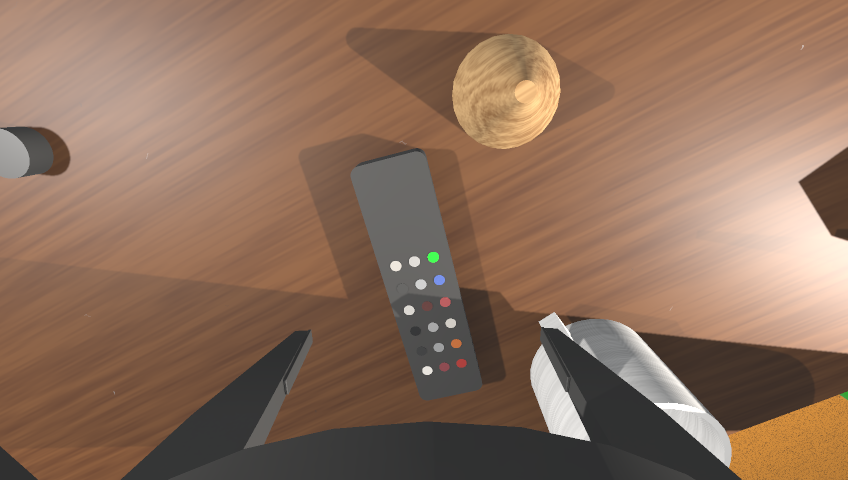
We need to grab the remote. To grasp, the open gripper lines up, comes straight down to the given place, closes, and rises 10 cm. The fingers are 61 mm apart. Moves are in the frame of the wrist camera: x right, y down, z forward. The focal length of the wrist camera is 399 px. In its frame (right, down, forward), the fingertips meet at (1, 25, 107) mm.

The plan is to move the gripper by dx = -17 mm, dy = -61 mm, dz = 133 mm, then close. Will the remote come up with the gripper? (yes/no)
yes
